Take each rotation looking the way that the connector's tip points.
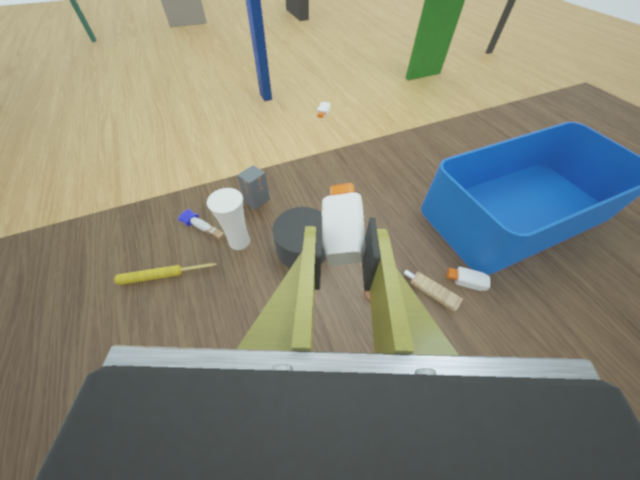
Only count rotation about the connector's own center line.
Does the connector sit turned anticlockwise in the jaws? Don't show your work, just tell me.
yes
